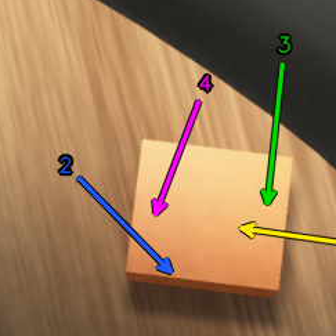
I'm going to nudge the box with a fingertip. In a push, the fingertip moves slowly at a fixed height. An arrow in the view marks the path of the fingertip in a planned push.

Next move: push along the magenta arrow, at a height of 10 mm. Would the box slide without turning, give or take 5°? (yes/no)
no
